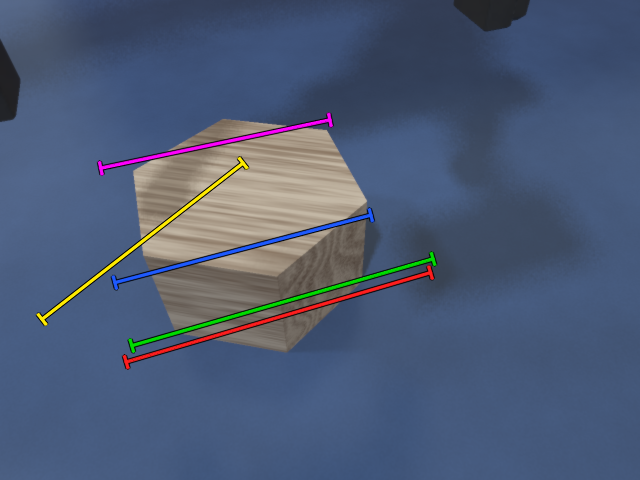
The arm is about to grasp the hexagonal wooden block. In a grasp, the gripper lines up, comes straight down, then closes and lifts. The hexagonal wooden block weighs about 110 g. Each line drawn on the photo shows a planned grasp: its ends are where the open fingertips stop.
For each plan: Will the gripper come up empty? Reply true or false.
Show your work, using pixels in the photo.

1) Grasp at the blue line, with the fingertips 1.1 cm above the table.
Open fingertips: (114, 282) and (370, 215)
Way in: clear.
The fingers overlap it by 3.0 cm from their tips.
Width at the pads: 6.9 cm
Once gripped, the pads press on it head-on.
Weight: about 110 g
Center of mass: (253, 229), 0.1 cm horizontally from the middle of where it's gripped
The pads can hold that.
Answer: false
